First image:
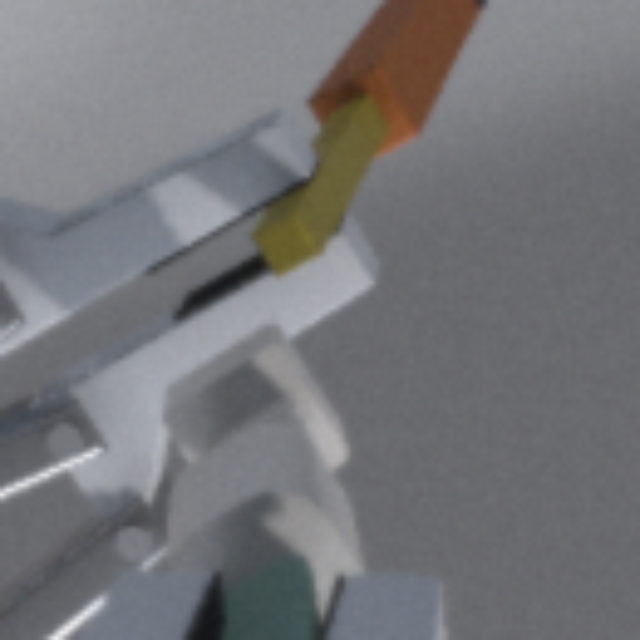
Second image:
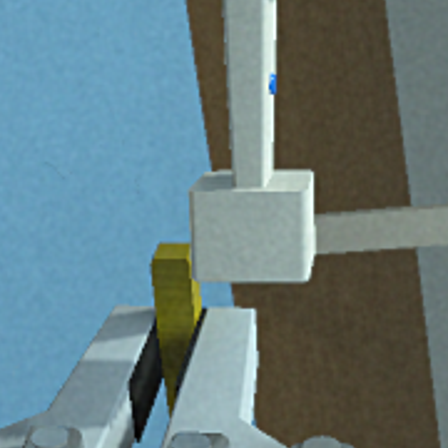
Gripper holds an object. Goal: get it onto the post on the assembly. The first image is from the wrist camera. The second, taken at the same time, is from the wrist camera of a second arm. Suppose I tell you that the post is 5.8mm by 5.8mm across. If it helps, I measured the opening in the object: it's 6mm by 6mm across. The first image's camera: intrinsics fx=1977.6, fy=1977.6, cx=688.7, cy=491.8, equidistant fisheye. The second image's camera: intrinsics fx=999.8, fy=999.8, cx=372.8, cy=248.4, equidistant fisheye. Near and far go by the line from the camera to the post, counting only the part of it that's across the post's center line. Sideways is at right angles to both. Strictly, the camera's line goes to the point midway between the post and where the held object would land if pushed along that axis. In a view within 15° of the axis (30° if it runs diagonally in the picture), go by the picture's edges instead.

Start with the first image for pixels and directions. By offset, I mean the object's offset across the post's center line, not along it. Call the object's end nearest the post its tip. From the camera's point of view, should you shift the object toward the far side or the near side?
The near side
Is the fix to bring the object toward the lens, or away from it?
Toward the lens, 16.9 mm.
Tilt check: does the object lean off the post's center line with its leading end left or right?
left
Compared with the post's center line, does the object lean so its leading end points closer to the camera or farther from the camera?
farther
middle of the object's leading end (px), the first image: (253, 409)
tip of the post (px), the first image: (284, 246)
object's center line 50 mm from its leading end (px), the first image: (263, 555)
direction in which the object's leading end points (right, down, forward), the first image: [-0.23, -0.29, 0.93]
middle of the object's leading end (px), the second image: (255, 267)
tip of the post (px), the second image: (173, 250)
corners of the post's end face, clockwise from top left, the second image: (160, 242), (191, 243), (186, 258), (154, 258)
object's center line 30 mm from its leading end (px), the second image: (251, 36)
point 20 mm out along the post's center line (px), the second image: (161, 121)
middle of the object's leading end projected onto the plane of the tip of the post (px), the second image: (257, 293)
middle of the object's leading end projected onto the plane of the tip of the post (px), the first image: (260, 395)
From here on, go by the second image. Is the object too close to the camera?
Yes.
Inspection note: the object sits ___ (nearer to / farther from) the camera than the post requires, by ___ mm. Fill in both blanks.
Nearer to, 13.9 mm
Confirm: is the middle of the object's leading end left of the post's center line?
no
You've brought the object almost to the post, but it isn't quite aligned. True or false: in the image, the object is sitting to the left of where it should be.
False
